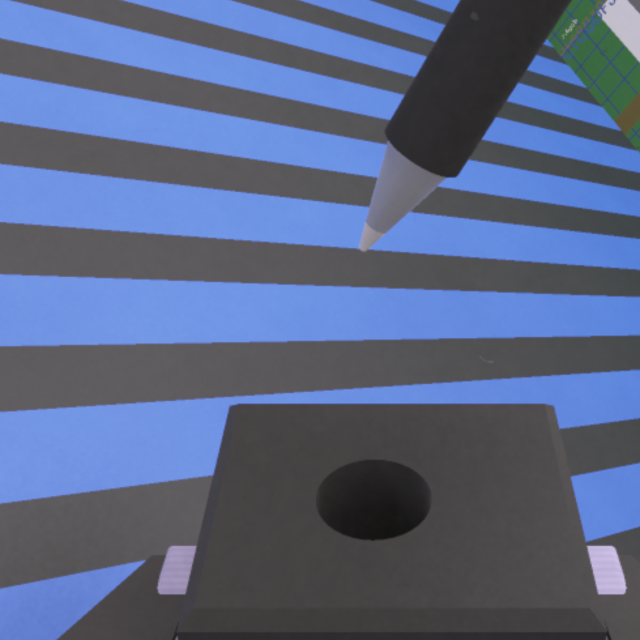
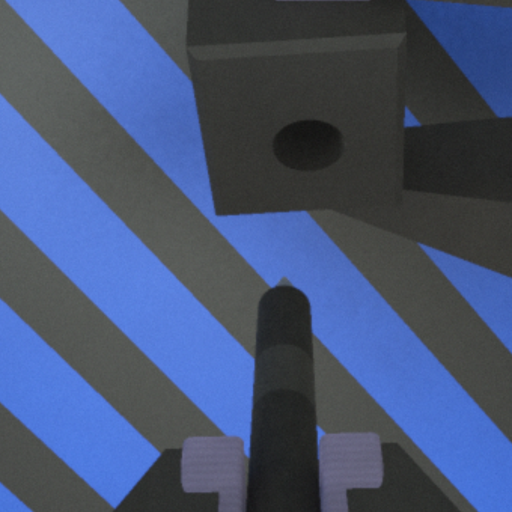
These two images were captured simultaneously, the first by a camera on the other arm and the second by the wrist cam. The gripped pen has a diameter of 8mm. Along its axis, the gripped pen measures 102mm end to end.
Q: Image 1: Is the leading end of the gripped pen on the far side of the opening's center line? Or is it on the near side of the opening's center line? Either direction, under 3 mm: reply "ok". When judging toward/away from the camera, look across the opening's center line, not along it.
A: far side

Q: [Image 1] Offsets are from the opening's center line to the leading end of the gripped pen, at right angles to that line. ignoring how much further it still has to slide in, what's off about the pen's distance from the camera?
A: it's too far

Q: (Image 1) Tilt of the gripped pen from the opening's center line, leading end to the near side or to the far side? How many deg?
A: far side, 2°

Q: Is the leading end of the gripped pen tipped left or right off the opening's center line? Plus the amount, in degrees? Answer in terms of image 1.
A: left, 29°

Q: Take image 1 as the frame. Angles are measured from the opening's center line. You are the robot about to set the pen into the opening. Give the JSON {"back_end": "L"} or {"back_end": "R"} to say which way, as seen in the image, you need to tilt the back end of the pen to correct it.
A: {"back_end": "L"}

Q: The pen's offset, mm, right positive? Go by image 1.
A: -0.7 mm

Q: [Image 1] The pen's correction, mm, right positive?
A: 0.7 mm
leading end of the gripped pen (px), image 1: [362, 249]
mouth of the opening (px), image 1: [373, 497]
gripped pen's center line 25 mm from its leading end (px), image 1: [501, 23]
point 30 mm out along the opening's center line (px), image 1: [370, 260]
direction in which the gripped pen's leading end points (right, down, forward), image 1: [-0.49, 0.72, 0.50]
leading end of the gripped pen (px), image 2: [284, 278]
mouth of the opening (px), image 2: [308, 146]
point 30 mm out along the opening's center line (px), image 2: [316, 280]
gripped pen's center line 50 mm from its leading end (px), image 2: [283, 447]
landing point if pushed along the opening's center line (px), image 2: [280, 151]
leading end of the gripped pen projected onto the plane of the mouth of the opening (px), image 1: [366, 467]
